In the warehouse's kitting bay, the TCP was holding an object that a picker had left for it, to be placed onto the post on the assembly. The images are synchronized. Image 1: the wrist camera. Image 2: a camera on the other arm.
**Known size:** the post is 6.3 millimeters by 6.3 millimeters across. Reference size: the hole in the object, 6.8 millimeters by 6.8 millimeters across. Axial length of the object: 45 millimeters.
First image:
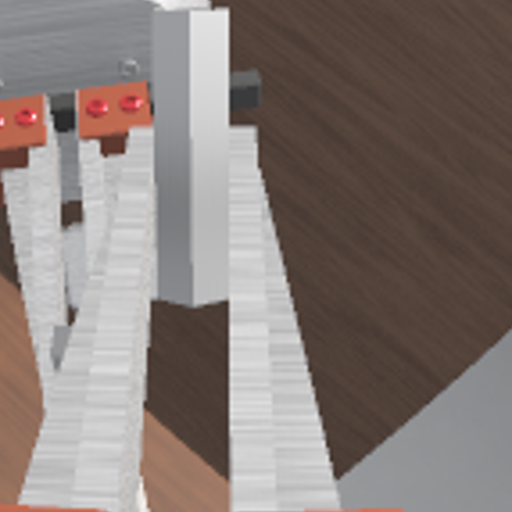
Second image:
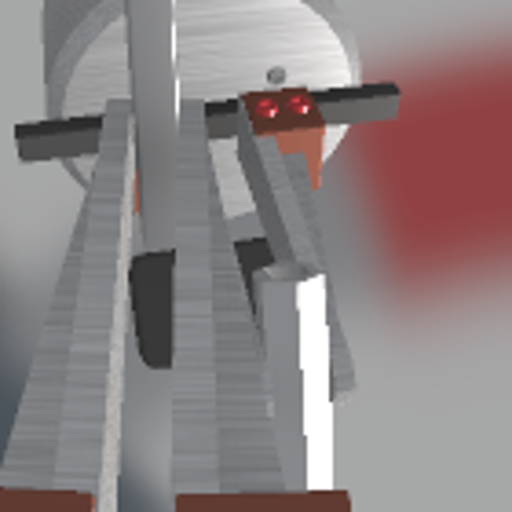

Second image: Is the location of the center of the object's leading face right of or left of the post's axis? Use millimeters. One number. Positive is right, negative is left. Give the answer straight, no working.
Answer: 22.0
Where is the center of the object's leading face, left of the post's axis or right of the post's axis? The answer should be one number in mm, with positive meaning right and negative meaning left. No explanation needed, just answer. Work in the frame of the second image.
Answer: 22.0
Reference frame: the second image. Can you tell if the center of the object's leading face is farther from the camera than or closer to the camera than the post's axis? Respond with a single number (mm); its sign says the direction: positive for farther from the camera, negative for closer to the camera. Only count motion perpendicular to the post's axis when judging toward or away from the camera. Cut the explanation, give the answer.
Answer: 2.0
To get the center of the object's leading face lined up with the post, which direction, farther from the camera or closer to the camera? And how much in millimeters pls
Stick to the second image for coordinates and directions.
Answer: Closer, 2.0 mm
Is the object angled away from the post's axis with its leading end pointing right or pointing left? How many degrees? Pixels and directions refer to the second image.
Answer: Left, 6°
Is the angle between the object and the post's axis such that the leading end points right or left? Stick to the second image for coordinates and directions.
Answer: Left
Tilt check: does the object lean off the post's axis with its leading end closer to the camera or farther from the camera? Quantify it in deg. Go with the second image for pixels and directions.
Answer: Farther, 29°
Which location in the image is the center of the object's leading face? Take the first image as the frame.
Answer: (194, 292)
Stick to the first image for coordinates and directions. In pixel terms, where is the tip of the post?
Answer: (69, 340)
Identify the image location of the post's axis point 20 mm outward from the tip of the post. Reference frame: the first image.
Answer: (50, 266)
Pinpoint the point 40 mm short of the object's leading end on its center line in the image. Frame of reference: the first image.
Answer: (191, 44)
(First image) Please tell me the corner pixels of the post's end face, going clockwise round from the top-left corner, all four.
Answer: (54, 325), (89, 326), (85, 356), (49, 355)
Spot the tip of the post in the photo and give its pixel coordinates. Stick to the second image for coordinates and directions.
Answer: (161, 236)
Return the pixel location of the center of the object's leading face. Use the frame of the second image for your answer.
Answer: (287, 271)
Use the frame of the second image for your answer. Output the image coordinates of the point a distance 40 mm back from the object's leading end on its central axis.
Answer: (299, 463)
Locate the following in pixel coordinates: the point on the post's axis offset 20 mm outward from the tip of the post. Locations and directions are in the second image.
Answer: (165, 312)
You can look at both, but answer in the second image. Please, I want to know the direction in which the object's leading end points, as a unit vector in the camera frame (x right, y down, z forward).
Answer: [-0.10, -0.98, -0.16]
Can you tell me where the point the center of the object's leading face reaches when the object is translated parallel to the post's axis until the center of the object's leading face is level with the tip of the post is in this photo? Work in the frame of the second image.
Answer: (291, 230)
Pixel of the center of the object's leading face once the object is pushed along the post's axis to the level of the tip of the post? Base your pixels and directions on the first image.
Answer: (196, 329)
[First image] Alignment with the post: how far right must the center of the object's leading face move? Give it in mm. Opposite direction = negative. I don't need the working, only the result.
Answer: -22.0
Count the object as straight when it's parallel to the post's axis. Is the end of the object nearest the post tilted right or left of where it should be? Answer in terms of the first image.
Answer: left
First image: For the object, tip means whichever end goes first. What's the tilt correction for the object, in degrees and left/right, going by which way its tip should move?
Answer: 6° right
